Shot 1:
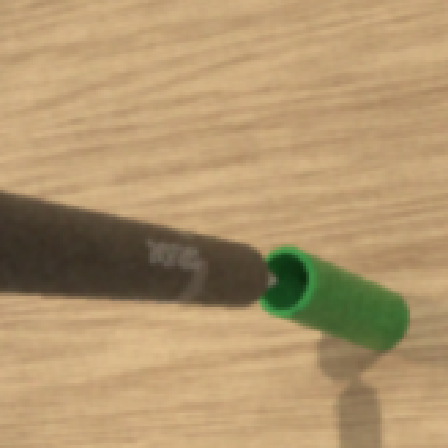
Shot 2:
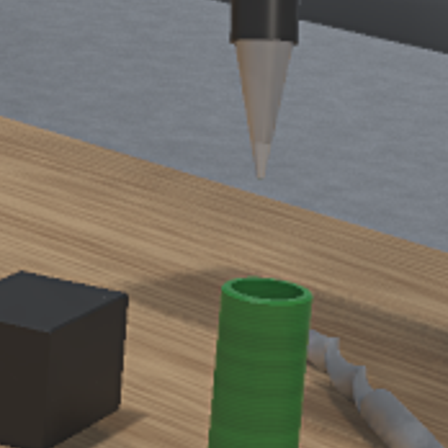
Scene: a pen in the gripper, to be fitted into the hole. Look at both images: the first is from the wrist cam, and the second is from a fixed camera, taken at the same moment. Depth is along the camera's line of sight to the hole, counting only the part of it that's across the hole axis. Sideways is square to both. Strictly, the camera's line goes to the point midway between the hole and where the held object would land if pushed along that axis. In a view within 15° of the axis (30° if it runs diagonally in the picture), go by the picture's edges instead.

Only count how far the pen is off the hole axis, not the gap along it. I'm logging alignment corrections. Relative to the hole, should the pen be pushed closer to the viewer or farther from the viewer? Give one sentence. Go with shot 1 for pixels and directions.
It should be pushed farther from the viewer.
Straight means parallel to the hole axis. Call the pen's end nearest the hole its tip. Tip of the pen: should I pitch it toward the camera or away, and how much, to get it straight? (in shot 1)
Toward, 17°
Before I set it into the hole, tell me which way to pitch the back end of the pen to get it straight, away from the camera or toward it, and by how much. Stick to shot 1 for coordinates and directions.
Away from the camera by 17°
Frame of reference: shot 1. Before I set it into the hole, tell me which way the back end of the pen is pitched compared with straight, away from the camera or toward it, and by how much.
Toward the camera by 17°
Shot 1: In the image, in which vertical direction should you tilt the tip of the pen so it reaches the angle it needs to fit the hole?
Down
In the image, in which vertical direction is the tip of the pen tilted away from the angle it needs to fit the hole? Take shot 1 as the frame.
Up
